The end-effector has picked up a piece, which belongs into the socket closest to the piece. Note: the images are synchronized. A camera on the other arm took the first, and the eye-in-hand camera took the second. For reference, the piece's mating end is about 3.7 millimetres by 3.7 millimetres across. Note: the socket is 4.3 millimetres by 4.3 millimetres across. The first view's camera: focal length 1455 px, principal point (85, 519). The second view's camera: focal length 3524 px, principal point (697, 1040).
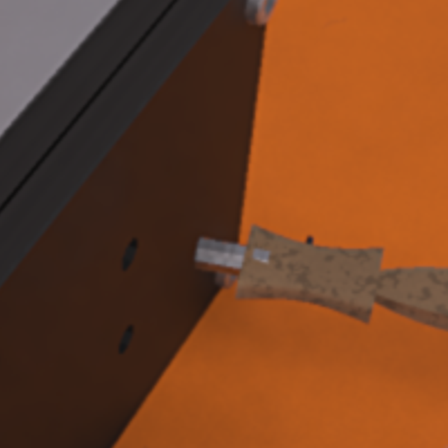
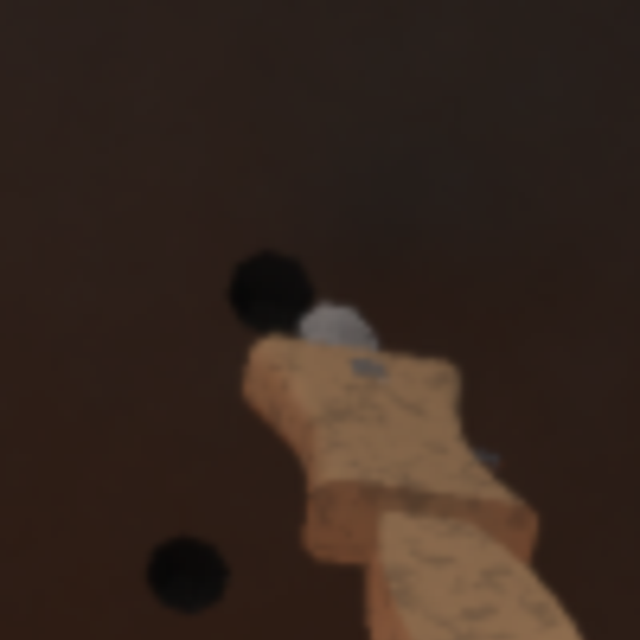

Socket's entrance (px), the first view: (129, 254)
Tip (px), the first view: (197, 252)
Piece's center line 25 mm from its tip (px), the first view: (395, 289)
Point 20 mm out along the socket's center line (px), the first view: (273, 311)
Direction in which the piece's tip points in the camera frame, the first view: [-0.97, -0.20, 0.13]
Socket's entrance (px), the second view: (271, 294)
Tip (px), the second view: (330, 341)
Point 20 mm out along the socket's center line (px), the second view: (233, 416)
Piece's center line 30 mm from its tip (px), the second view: (456, 603)
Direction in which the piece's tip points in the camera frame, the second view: [-0.26, -0.53, 0.80]
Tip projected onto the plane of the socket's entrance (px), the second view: (341, 296)
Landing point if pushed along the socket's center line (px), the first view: (142, 231)
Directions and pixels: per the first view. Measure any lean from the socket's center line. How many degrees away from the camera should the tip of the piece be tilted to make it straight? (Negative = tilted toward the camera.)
10°
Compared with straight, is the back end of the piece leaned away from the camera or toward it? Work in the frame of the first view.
Away from the camera
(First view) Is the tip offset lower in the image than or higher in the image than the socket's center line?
Higher
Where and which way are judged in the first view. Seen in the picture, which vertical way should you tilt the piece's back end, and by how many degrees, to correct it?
Down, 11°
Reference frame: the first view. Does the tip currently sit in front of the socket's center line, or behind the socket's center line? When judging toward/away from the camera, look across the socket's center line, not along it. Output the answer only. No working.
Behind
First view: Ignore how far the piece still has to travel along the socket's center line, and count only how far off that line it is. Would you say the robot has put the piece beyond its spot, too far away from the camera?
Yes
